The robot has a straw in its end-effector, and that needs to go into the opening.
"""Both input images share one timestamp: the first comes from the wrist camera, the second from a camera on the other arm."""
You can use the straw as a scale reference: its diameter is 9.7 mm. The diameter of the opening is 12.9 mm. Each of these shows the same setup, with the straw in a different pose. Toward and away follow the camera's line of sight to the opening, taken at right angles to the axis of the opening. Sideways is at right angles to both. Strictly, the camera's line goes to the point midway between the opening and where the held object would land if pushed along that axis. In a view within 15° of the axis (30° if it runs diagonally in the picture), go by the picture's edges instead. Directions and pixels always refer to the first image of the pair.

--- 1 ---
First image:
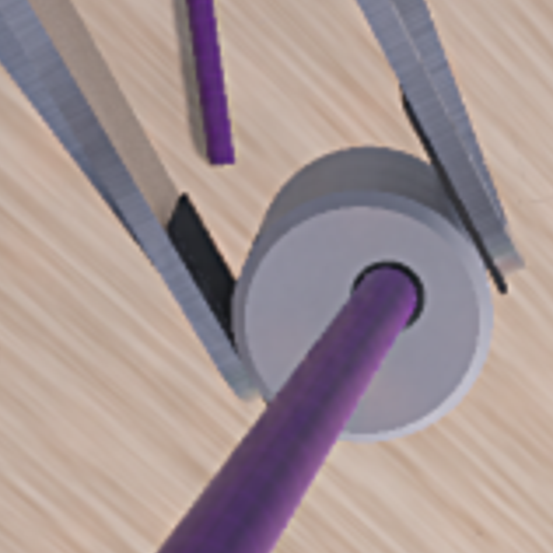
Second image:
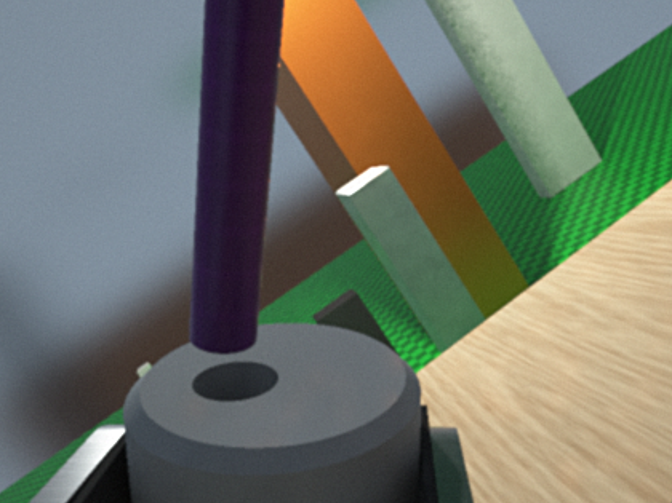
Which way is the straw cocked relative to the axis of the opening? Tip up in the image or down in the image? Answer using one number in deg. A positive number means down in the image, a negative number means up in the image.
1

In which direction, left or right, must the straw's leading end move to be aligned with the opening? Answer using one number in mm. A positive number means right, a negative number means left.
0

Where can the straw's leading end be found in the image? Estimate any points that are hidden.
[386, 296]

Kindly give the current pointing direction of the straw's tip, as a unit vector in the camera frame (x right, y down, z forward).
[0.18, -0.19, 0.97]

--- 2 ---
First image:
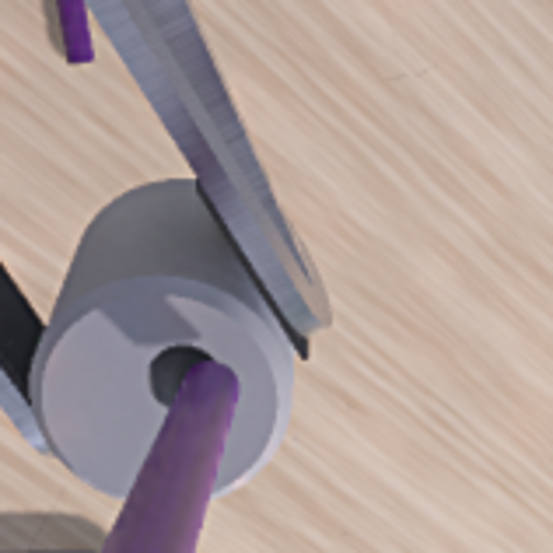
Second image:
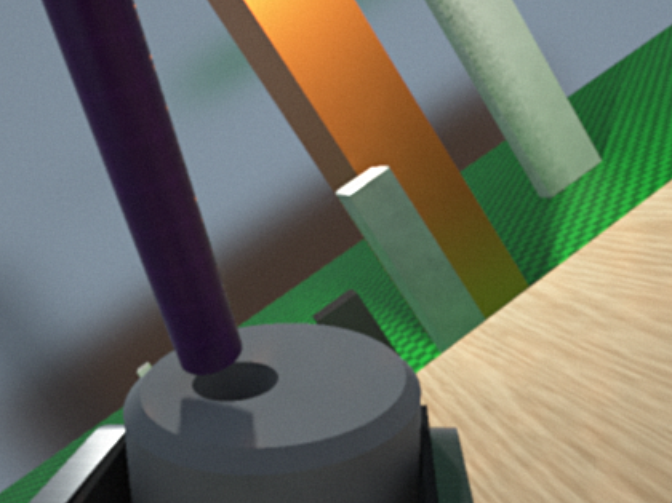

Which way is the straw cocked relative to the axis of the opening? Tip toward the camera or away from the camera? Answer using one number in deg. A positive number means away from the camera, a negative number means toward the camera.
17

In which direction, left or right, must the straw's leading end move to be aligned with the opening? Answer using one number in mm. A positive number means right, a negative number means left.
-5

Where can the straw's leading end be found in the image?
[211, 389]

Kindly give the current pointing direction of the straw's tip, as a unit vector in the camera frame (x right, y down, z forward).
[-0.02, -0.07, 1.00]

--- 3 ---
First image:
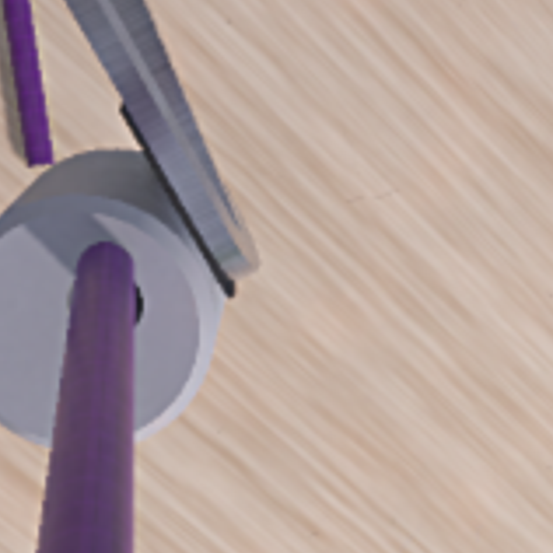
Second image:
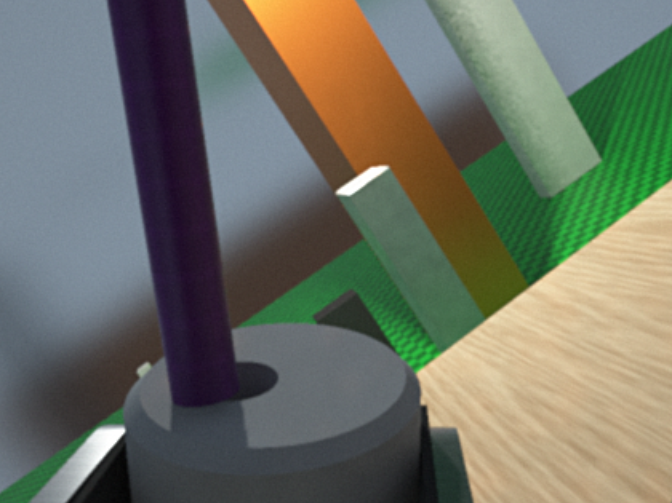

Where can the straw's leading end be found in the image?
[105, 269]

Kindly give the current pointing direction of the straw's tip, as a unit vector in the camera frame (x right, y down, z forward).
[-0.14, -0.22, 0.97]

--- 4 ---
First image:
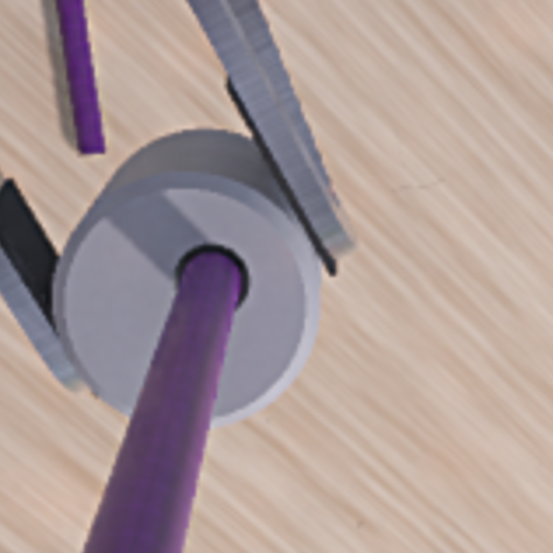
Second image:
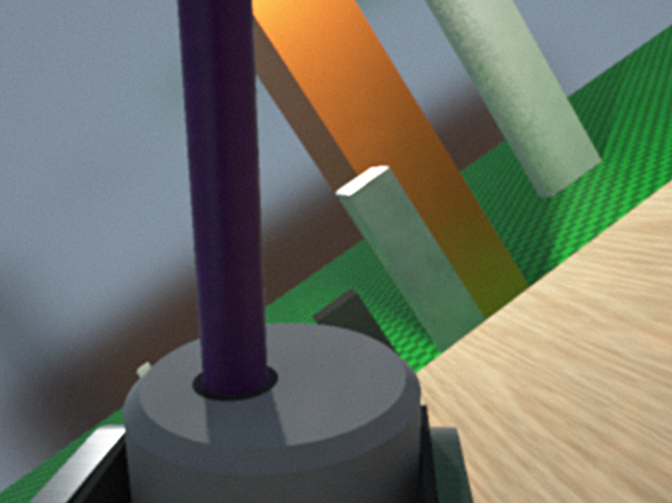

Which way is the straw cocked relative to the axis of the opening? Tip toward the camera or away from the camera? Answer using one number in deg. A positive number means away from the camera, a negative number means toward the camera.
0

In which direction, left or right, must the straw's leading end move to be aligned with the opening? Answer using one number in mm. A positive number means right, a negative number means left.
0

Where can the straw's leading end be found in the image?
[211, 281]

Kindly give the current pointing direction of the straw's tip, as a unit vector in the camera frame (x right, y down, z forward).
[-0.02, -0.20, 0.98]
